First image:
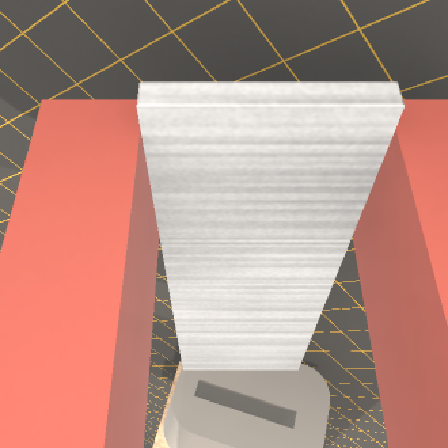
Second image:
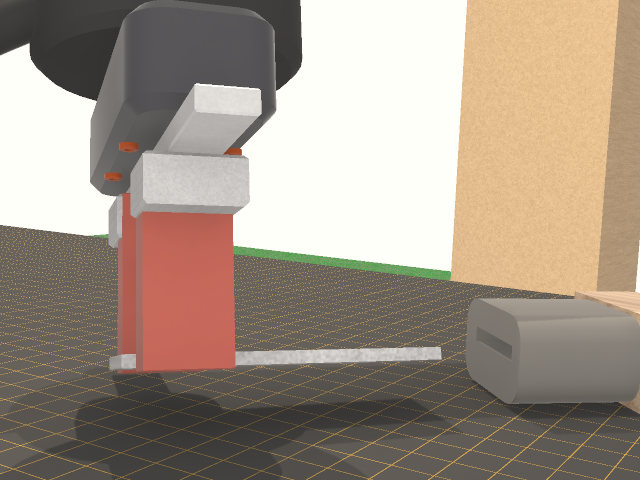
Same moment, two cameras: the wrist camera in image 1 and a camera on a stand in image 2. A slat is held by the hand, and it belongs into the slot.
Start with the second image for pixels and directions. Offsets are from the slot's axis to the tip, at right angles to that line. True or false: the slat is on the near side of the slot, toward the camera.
True

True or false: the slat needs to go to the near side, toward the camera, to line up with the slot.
False

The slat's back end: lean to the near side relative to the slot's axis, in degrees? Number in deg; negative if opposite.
8

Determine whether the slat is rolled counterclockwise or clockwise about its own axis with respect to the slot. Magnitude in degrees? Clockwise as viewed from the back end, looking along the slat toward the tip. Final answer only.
counterclockwise, 15 deg

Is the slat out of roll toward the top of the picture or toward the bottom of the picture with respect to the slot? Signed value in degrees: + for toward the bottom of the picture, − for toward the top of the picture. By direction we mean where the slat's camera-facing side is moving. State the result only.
-15

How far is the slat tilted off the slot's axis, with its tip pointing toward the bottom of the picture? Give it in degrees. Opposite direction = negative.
-1

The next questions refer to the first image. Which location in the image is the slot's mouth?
(245, 403)

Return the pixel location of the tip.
(240, 362)

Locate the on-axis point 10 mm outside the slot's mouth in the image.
(253, 395)

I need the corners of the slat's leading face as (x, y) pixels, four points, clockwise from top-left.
(183, 355), (296, 355), (298, 370), (183, 370)

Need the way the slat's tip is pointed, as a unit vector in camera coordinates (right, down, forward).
[0.00, 0.59, 0.81]

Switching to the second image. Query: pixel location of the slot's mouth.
(493, 343)

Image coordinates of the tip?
(420, 354)

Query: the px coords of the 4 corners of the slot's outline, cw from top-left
(476, 326), (512, 346), (511, 361), (476, 340)

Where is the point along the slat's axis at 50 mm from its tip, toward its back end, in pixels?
(256, 359)

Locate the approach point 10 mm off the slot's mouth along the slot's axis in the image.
(462, 343)

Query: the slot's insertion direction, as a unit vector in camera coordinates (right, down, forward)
[0.98, 0.02, 0.20]

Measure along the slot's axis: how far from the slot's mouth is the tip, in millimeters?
25.5 mm

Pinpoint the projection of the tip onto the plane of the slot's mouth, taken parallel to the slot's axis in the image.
(501, 354)

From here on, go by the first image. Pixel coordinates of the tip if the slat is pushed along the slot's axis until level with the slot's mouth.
(224, 388)
